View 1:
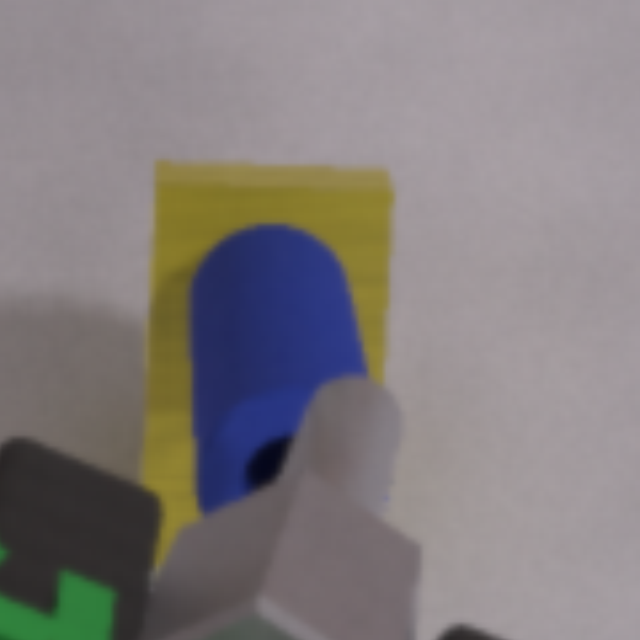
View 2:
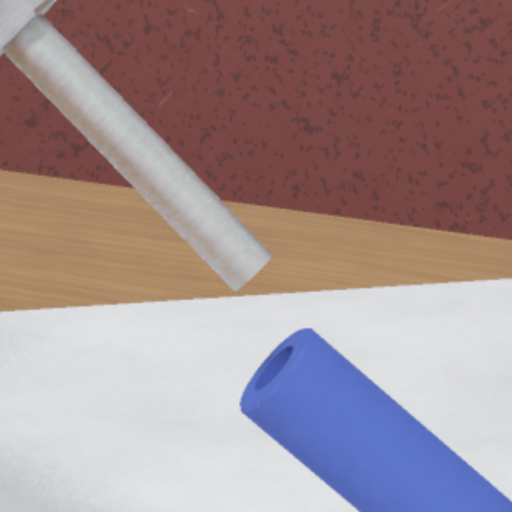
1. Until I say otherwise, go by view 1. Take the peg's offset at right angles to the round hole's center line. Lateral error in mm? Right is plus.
4.1 mm
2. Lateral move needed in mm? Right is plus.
-4.1 mm
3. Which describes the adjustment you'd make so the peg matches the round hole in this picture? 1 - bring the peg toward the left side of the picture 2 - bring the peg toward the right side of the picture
1
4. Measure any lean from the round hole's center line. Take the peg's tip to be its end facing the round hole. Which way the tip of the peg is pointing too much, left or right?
It points too much to the right.
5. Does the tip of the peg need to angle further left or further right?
Further left
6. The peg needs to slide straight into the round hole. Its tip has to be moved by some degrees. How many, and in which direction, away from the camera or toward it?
6 degrees, toward the camera.
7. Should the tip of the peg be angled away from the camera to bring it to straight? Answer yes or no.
no
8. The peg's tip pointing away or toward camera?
away
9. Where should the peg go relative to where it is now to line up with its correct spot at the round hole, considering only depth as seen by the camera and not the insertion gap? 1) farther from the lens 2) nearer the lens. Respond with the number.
1
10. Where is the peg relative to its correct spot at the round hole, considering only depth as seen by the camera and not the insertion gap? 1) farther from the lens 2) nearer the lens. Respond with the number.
2
